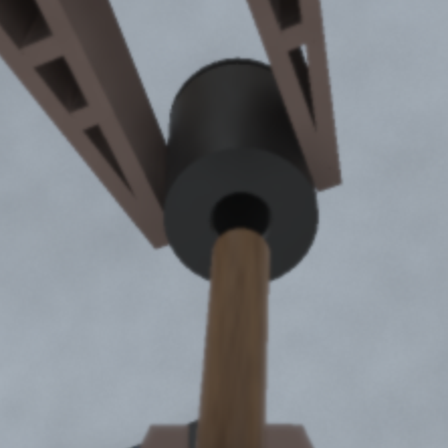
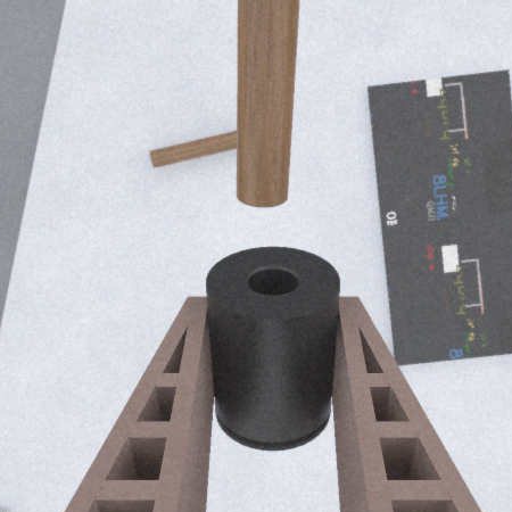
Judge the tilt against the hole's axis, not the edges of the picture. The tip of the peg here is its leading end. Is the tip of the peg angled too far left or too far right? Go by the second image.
Too far left
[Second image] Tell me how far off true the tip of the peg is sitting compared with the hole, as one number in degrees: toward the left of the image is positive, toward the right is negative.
2°
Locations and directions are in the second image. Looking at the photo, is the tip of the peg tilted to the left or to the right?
To the left.
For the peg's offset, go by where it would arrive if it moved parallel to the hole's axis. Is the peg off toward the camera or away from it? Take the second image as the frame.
toward
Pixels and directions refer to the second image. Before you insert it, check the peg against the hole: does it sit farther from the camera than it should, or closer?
Closer
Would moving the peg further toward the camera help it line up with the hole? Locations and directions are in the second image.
No
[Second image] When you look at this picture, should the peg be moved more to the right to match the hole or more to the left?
right
